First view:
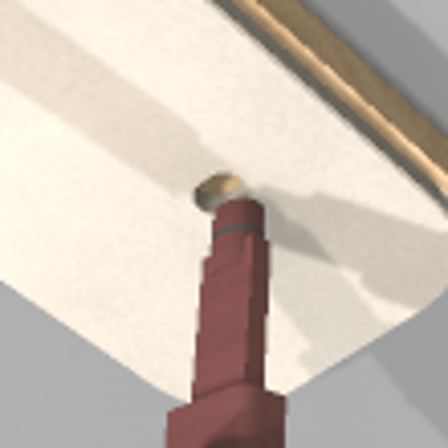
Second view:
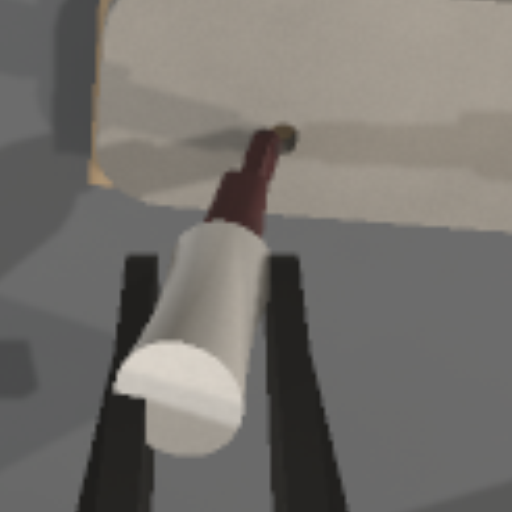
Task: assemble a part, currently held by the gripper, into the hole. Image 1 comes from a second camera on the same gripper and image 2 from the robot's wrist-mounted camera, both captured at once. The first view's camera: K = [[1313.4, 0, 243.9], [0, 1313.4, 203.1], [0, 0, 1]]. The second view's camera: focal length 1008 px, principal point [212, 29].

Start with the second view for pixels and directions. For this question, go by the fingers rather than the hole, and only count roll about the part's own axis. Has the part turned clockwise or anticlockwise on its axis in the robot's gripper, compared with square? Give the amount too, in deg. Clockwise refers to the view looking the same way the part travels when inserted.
4° clockwise
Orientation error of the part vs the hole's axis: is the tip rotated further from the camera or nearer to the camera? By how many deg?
18° further
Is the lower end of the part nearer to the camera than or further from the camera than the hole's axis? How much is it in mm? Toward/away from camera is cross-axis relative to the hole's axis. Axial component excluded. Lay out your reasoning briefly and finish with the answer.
The second view: tip at [265, 146], hole at [281, 139]
The first view: tip at [239, 210], hole at [219, 193]
Let g be the gap along the axis, d the offset away from the second view's camera, and s the offset to the right in the second view
s ≈ -2.6 mm
In the second view it looks 0.8 mm out along the axis: 0.66 g + 0.75 d + 0.01 s = 0.8
In the first view it looks 1.6 mm out along the axis: 0.64 g - 0.67 d - 0.38 s = 1.6
Solving: g = 1.1 mm, d = 0.1 mm
So: 0.1 mm further
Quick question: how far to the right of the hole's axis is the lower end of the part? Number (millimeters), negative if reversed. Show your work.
Tip at [265, 146], hole at [281, 139]
Gap along the axis ≈ 1.1 mm
Pushed straight in, it lands at [265, 141]
Its miss has a component of 16.4 px to the left
Scale that way ≈ 6.22 px/mm
Offset = 16.4 / 6.22 = 2.6 mm
So: -2.6
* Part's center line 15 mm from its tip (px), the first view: [231, 332]
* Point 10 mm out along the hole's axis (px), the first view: [215, 253]
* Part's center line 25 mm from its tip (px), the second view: [239, 222]
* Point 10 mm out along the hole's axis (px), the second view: [285, 183]
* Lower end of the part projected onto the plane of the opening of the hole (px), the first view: [239, 203]
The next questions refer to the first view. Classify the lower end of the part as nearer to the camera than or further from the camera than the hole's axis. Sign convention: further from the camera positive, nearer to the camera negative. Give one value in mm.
+1.2
